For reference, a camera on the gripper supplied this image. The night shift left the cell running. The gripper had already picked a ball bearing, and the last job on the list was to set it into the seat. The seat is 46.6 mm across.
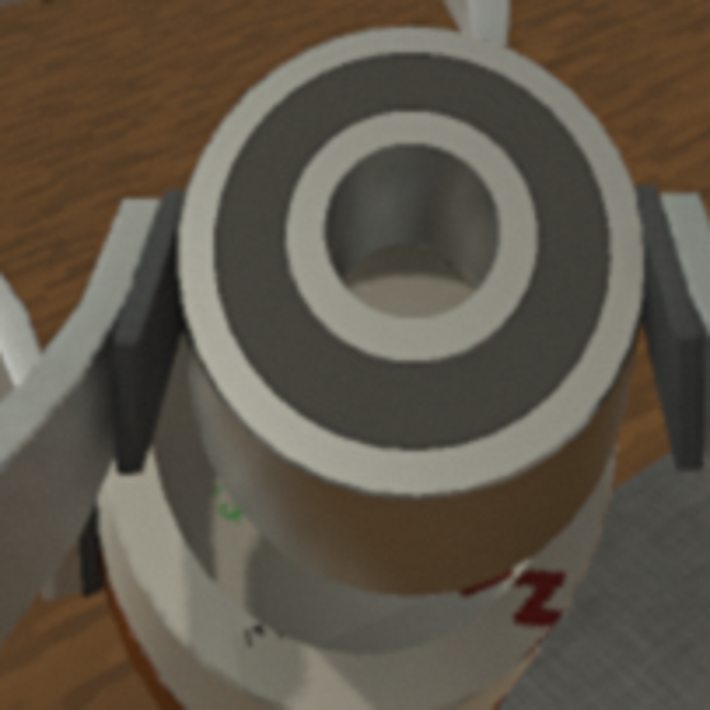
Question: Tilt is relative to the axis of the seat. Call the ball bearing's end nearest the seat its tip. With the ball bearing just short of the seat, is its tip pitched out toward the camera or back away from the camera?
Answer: Out toward the camera
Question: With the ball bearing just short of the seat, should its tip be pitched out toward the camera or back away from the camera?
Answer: Back away from the camera
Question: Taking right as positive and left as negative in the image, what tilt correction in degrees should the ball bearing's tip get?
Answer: -9.3°
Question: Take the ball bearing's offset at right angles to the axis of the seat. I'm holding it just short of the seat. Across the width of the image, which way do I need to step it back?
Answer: To the left.
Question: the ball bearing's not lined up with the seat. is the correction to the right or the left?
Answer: to the left
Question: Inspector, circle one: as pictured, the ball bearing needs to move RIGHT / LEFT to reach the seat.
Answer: Left
